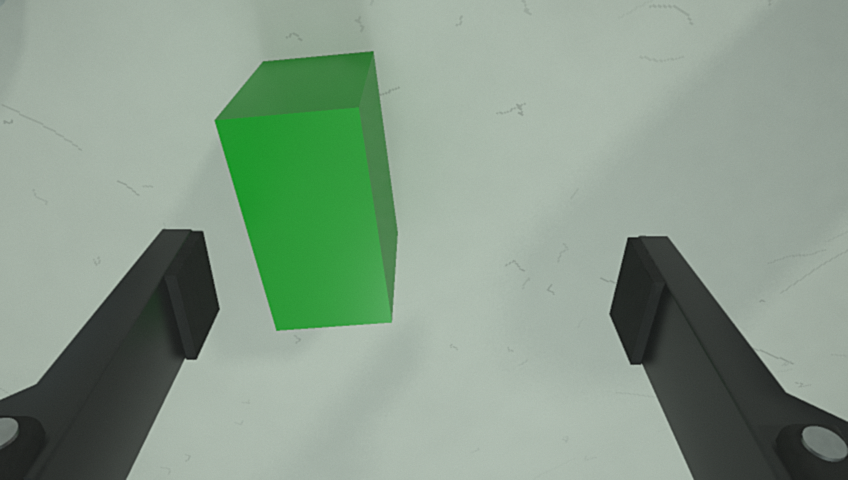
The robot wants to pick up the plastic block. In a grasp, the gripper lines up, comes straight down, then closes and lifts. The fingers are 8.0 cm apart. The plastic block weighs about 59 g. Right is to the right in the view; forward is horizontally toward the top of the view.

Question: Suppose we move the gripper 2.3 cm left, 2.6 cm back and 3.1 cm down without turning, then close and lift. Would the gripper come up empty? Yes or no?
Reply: No

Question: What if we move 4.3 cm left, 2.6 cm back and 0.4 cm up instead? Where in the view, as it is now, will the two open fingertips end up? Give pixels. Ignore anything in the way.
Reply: (28, 379) and (400, 384)

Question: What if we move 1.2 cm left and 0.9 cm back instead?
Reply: (162, 303) and (551, 308)
